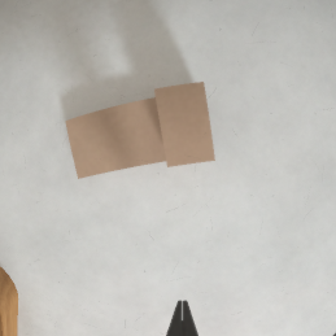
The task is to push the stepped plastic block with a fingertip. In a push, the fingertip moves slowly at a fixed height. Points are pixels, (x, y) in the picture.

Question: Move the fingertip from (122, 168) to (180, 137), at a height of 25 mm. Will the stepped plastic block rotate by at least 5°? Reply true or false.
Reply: true
